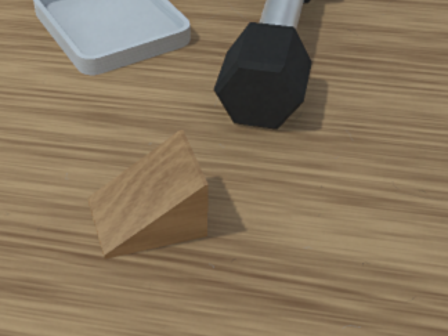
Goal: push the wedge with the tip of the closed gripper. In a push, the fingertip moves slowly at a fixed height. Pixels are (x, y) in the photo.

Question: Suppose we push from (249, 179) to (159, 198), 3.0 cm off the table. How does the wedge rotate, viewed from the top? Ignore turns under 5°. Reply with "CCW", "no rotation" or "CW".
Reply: CW

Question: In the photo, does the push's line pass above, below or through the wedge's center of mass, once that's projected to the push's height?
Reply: Below it

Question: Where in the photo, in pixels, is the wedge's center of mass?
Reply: (159, 198)

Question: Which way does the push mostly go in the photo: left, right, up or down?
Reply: left
